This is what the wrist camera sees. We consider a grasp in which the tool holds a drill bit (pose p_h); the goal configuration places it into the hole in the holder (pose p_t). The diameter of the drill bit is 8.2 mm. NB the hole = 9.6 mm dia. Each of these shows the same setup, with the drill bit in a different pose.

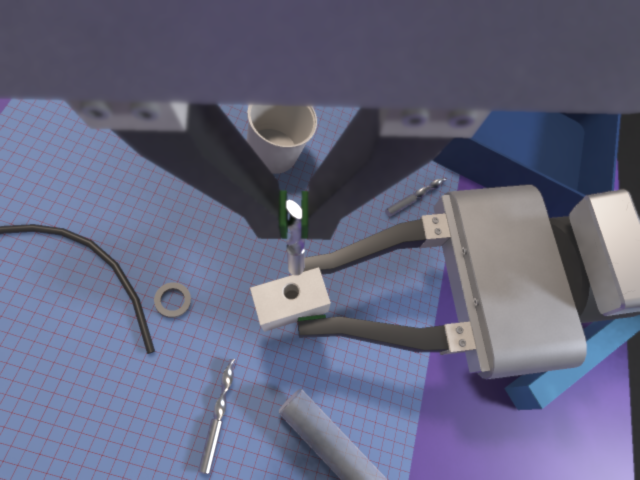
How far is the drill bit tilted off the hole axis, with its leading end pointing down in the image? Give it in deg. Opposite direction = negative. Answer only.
2
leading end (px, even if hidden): (296, 268)
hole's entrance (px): (291, 291)

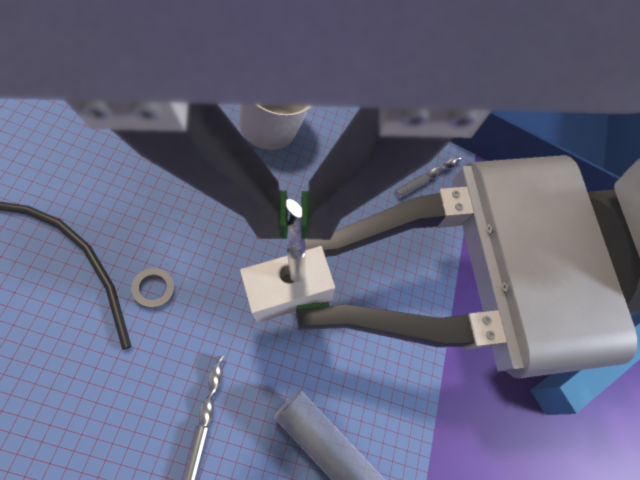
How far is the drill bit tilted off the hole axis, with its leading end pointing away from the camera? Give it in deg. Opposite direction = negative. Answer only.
-4
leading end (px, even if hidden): (297, 274)
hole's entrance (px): (288, 273)

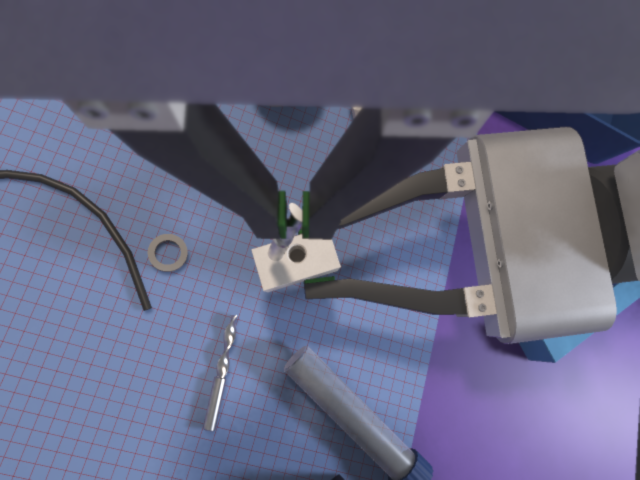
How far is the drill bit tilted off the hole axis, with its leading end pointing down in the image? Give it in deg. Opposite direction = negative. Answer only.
6
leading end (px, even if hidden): (275, 253)
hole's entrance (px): (297, 253)

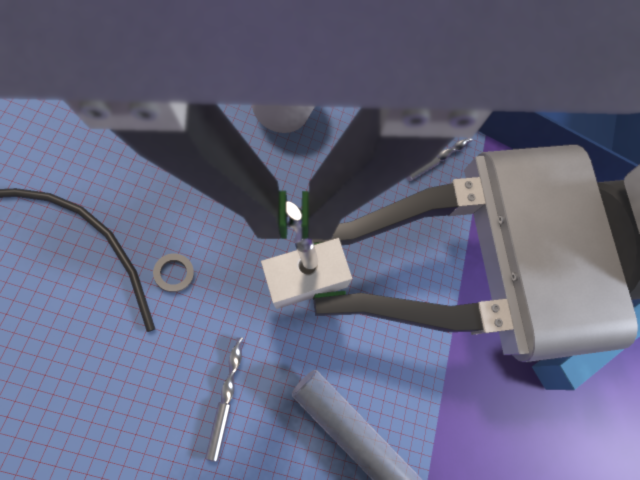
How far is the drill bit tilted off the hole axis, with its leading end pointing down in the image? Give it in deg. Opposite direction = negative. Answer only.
3
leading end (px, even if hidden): (310, 261)
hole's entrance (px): (307, 265)

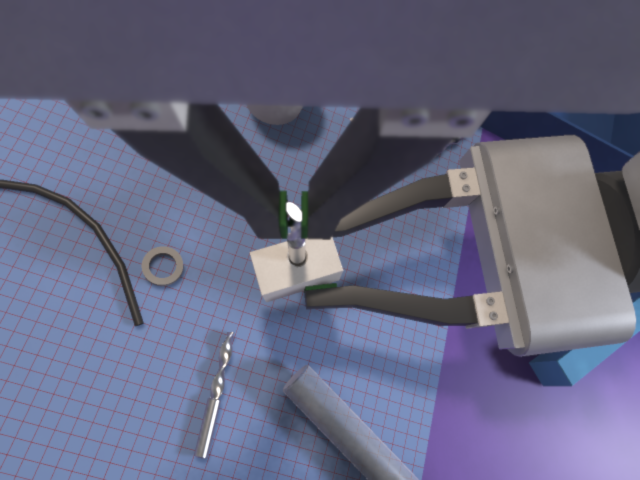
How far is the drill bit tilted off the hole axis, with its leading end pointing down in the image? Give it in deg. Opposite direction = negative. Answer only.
0
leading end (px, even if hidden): (297, 255)
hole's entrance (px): (297, 256)

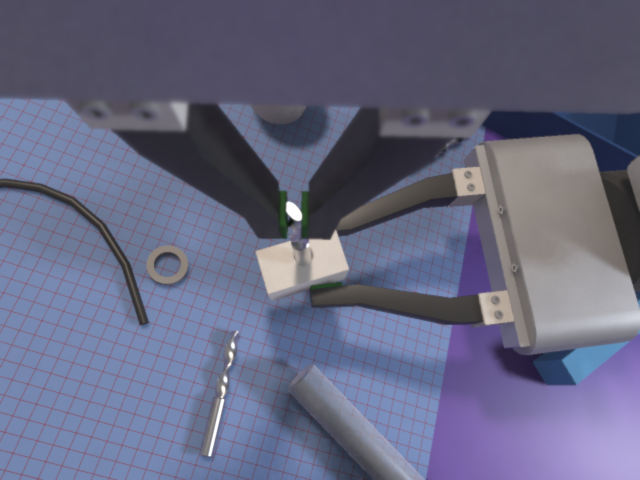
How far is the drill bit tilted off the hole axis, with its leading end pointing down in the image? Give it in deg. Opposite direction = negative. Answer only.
1
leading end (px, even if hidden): (303, 258)
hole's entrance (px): (303, 255)

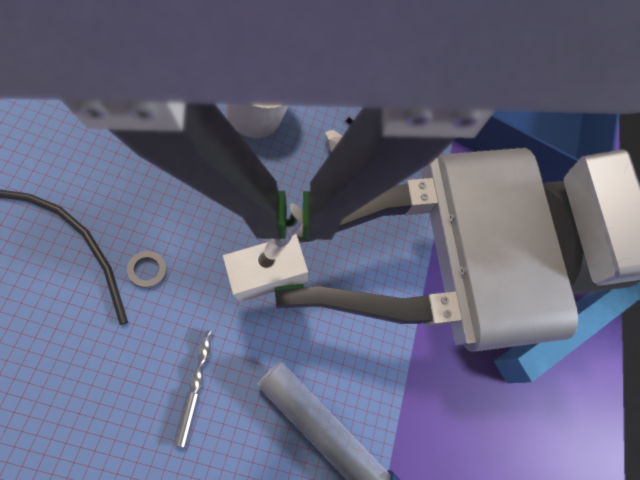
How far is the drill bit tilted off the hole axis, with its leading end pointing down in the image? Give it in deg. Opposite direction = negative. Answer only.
-3
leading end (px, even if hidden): (271, 251)
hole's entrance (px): (266, 259)

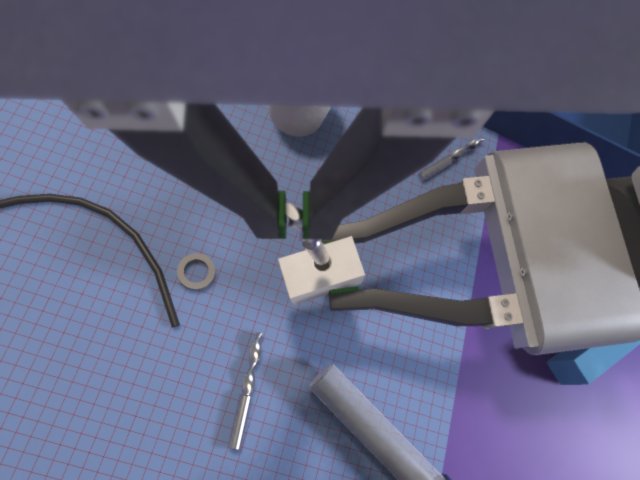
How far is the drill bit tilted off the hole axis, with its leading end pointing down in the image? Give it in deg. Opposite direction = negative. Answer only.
1
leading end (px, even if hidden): (321, 257)
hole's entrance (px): (322, 262)
